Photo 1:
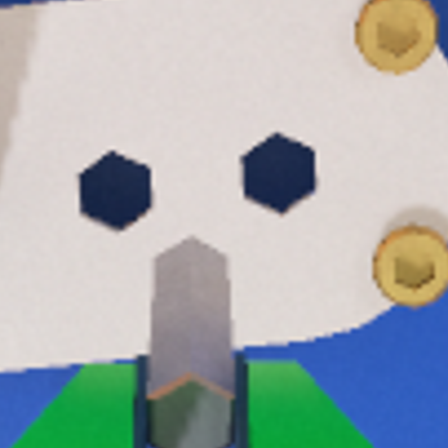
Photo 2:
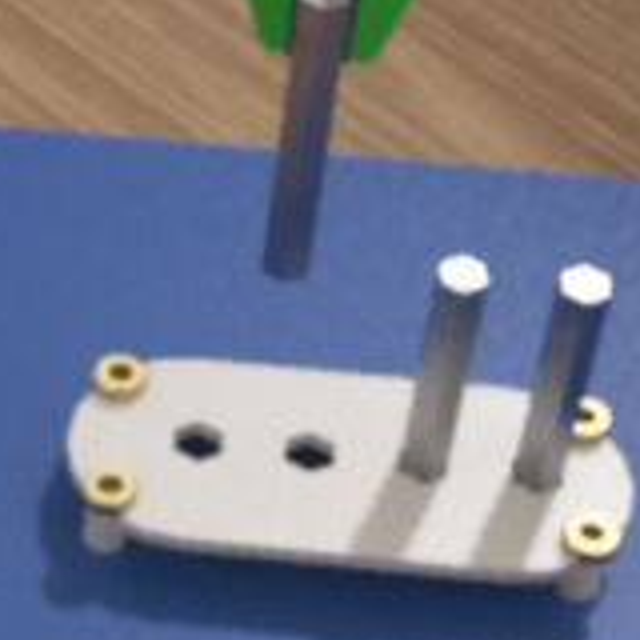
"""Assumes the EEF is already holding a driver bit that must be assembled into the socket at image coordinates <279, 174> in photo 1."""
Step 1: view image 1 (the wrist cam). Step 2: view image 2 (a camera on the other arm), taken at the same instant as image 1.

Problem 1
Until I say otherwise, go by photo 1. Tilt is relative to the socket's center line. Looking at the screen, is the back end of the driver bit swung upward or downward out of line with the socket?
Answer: downward

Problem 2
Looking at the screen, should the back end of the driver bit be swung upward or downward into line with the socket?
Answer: upward

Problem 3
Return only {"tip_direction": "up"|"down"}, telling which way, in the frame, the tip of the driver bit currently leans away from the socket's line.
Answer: {"tip_direction": "up"}

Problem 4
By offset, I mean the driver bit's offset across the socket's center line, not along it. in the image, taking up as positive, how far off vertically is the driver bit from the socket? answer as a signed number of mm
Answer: -4 mm

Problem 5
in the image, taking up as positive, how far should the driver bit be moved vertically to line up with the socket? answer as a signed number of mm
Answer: +4 mm

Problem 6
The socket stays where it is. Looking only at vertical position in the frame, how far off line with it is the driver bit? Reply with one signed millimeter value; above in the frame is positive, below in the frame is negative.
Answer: -4 mm

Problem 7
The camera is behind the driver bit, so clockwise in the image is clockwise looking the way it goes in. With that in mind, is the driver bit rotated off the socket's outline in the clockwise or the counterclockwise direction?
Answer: It's rotated off in the clockwise direction.

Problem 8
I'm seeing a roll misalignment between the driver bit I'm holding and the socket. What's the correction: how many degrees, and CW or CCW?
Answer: 5.5° CCW

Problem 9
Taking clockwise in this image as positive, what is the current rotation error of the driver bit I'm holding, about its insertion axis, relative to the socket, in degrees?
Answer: +5.5°

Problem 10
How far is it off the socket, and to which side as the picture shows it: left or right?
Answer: 7 mm to the left

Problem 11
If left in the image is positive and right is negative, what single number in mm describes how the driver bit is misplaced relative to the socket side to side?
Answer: +7 mm
